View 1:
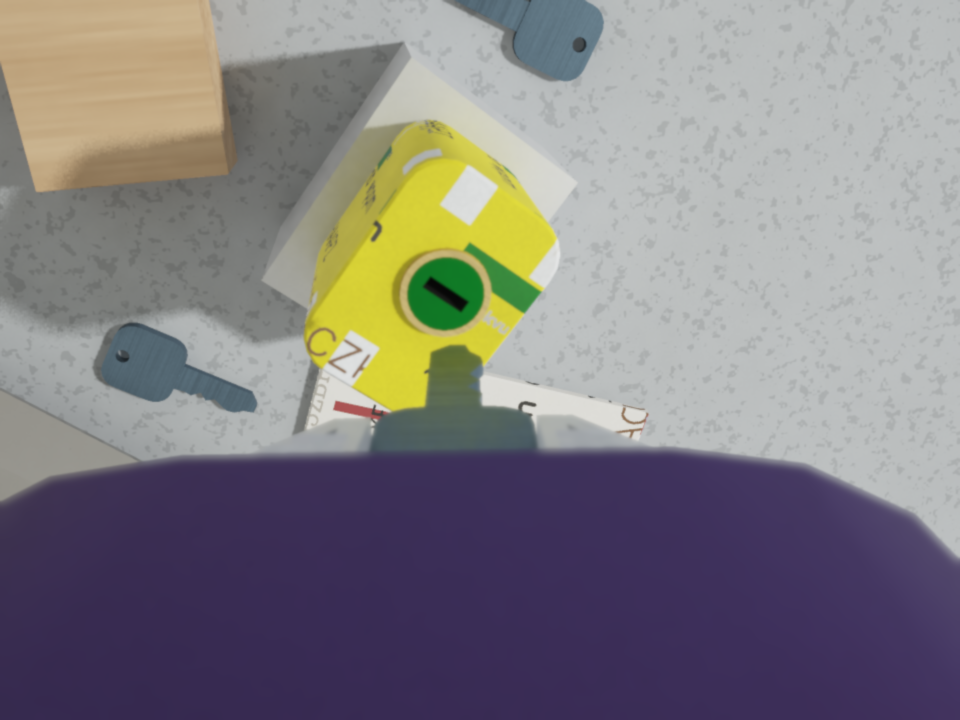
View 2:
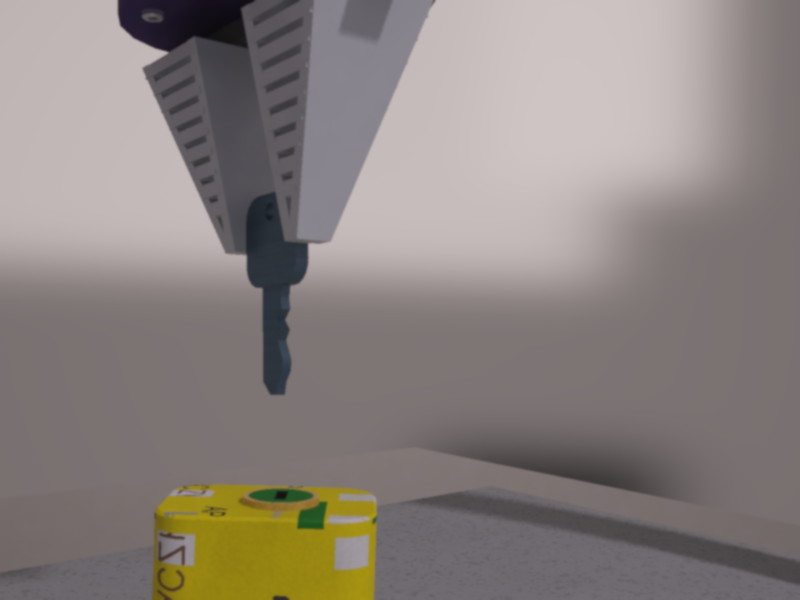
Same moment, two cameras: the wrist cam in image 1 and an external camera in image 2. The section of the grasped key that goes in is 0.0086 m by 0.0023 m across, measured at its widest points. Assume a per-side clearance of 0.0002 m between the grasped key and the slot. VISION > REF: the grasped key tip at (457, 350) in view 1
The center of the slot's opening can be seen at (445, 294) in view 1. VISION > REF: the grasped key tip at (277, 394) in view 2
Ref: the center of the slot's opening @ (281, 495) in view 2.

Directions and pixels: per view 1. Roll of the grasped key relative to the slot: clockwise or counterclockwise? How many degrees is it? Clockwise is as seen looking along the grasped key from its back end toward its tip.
Counterclockwise, 37°

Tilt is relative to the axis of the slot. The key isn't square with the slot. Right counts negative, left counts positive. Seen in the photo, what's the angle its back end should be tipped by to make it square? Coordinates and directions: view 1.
-5°

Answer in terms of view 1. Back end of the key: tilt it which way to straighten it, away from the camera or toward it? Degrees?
Away from the camera, 2°

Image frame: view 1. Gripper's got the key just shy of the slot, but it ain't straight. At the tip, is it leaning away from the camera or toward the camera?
Away

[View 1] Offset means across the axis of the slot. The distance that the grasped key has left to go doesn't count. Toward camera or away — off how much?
2 mm away from the camera.

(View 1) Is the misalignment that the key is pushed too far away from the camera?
Yes
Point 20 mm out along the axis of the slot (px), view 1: (455, 333)
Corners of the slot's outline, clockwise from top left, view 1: (430, 275), (469, 301), (461, 312), (422, 287)
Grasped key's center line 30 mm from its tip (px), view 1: (454, 435)
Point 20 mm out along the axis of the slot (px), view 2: (284, 407)
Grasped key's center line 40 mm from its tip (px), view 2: (276, 218)
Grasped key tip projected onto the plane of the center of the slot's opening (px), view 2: (274, 496)
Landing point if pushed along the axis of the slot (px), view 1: (446, 303)

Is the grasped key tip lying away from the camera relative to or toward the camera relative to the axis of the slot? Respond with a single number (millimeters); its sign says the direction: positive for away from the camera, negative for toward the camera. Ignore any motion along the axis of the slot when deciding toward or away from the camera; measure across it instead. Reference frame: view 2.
-1

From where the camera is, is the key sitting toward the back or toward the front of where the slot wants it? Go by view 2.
front
